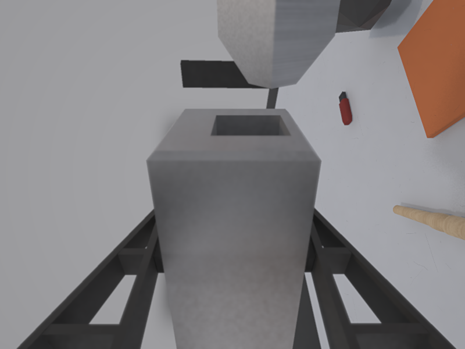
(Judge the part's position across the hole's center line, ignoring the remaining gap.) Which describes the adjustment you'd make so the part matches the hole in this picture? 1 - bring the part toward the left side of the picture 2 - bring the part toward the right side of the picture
1

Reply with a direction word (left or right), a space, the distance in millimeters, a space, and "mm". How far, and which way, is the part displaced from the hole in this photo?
right 5.5 mm

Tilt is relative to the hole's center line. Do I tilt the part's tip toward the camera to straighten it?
Yes.

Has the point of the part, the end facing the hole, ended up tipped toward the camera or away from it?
Away from it

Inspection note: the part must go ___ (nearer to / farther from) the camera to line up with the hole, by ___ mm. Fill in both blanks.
Farther from, 2.1 mm

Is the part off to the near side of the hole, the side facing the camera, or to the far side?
near
